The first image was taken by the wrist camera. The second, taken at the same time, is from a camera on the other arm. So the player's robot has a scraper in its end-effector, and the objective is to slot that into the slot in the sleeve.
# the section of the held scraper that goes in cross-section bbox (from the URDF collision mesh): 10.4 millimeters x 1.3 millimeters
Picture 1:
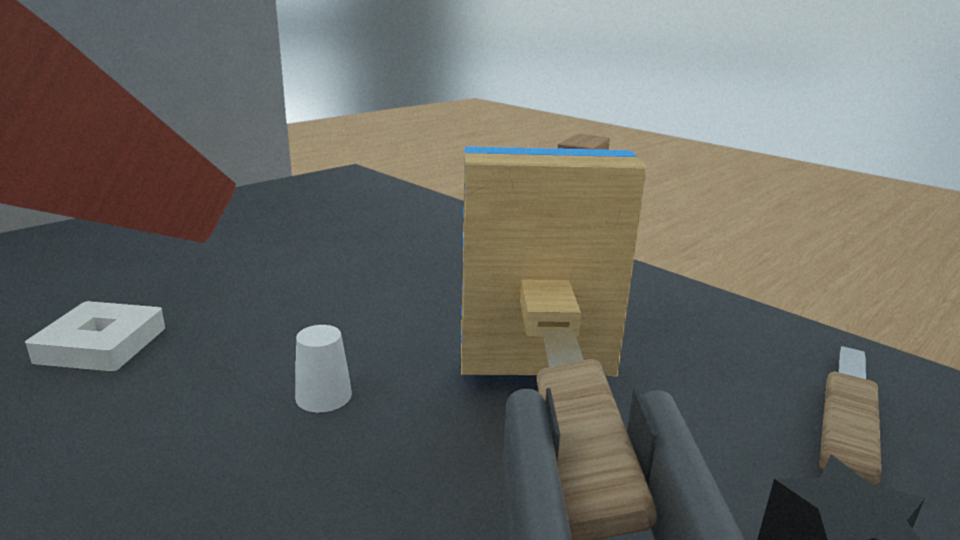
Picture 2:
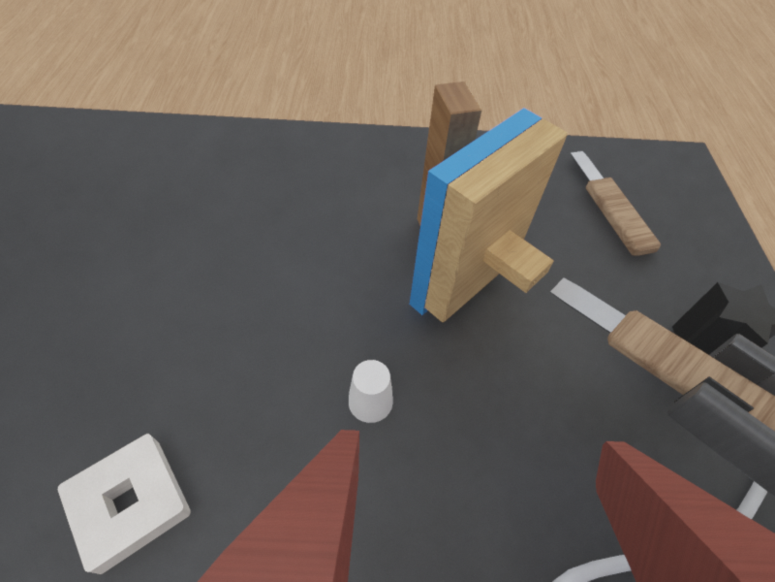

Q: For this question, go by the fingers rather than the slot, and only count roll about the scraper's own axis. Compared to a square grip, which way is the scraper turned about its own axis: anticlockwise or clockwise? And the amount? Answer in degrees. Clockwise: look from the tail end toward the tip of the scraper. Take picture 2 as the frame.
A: anticlockwise, 14°

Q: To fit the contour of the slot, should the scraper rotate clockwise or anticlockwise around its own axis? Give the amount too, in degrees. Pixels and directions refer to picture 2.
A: clockwise, 15°

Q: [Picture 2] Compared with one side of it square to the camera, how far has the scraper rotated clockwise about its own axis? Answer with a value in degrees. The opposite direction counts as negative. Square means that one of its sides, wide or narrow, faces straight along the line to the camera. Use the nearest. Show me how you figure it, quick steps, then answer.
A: Across its tip, its midline runs from [550, 291] to [563, 278]
Square to the camera, that would run from [550, 293] to [563, 276]
So it's rolled about 27° clockwise
Answer: +27

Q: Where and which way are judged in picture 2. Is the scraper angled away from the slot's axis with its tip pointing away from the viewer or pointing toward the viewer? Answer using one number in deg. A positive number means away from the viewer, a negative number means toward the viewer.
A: +7

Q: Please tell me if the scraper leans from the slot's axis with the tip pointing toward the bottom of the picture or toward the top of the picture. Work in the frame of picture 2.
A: down

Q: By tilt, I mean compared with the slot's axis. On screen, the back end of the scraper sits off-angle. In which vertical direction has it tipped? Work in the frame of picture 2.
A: Up

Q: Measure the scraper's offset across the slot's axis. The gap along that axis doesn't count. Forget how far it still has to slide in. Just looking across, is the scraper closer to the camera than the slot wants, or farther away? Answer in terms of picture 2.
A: closer

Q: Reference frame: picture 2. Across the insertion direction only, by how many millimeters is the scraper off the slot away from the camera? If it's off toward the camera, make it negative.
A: -1.7 mm

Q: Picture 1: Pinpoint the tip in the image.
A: [557, 331]

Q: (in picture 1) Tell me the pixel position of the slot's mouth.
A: [553, 324]

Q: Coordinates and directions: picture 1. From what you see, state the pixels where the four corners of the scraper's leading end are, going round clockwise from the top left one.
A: [543, 333], [571, 327], [571, 329], [543, 334]

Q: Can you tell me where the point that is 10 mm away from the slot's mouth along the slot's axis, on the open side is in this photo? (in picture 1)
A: [557, 338]

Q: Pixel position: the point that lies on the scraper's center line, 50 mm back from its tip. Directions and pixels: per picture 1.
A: [577, 405]

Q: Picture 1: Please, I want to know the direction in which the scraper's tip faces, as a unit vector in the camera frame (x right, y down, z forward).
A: [0.01, -0.30, 0.95]

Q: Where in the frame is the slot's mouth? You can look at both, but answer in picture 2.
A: [539, 276]

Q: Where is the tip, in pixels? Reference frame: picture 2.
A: [557, 285]

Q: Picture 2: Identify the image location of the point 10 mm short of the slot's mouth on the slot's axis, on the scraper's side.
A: [557, 289]

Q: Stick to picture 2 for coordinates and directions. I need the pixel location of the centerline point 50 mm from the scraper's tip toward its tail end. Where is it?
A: [658, 351]

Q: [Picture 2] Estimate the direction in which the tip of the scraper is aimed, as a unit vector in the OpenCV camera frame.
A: [-0.67, -0.55, 0.50]

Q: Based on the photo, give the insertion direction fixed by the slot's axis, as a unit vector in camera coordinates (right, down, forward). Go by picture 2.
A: [-0.70, -0.60, 0.39]

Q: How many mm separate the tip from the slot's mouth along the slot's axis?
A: 8.9 mm

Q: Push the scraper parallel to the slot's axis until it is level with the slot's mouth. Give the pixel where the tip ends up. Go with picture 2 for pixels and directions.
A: [541, 273]

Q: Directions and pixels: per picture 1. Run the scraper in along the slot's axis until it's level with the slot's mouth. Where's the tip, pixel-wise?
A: [554, 318]

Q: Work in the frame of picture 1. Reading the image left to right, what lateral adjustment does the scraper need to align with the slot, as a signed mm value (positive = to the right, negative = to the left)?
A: -0.8 mm

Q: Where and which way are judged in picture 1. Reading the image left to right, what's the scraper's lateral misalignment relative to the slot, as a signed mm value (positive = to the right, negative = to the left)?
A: +0.8 mm
